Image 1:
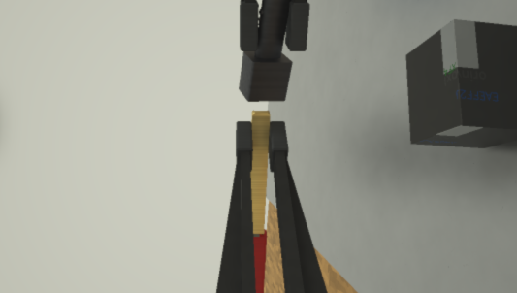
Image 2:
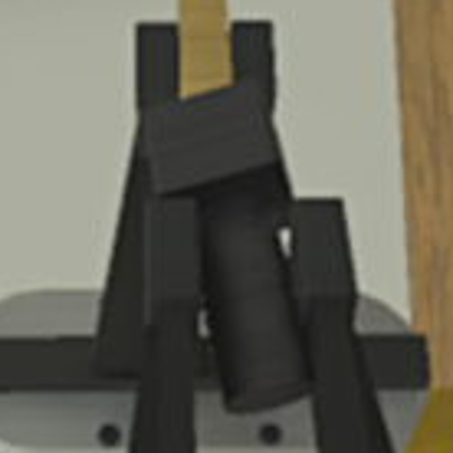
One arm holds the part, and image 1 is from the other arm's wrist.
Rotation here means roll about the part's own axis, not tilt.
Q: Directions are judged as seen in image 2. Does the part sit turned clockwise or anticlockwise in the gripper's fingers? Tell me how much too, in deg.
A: anticlockwise, 16°

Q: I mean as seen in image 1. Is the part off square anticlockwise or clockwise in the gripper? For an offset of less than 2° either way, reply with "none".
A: anticlockwise

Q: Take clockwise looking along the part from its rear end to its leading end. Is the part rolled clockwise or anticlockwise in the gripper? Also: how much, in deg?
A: anticlockwise, 16°

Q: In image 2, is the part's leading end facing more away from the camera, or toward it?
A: away

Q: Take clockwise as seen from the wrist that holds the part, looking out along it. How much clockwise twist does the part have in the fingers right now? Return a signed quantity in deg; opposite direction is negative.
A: -16
